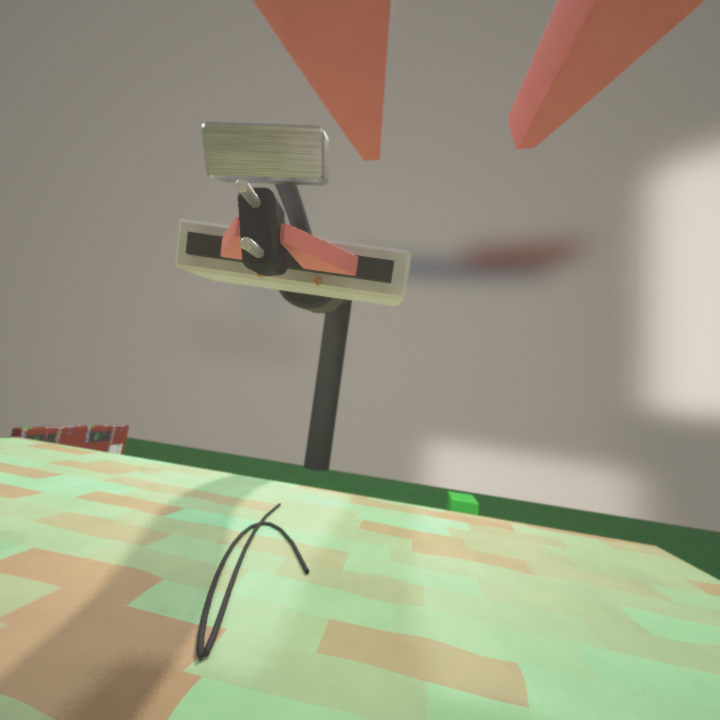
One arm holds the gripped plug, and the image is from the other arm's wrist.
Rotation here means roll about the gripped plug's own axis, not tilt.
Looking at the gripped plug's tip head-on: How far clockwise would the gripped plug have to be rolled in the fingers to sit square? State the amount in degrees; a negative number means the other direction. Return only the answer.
10
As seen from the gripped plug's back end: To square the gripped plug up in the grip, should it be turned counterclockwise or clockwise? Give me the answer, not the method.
counterclockwise
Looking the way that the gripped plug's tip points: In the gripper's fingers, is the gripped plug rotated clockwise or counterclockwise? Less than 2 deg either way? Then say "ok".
clockwise
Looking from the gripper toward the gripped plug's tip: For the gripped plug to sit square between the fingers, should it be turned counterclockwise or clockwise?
counterclockwise
